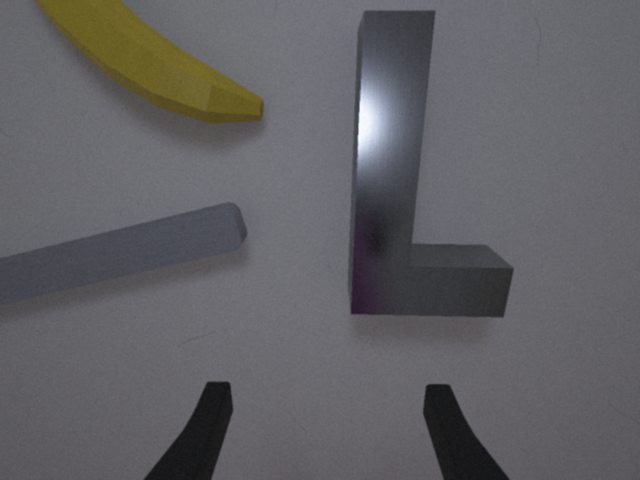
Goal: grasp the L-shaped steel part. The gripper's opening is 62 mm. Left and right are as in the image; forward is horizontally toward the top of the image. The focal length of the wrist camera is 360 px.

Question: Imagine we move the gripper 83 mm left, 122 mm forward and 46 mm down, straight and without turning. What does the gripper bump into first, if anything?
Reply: Nothing

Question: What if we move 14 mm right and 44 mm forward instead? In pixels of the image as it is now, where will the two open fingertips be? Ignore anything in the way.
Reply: (267, 272) and (488, 274)

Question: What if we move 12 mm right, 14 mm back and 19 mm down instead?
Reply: (278, 387) and (439, 389)

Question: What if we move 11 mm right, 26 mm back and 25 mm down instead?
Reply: (278, 400) and (427, 402)

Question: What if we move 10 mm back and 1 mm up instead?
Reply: (234, 421) and (421, 424)

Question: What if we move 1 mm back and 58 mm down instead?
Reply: (262, 306) and (393, 307)

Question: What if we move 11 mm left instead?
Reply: (199, 395) and (389, 398)
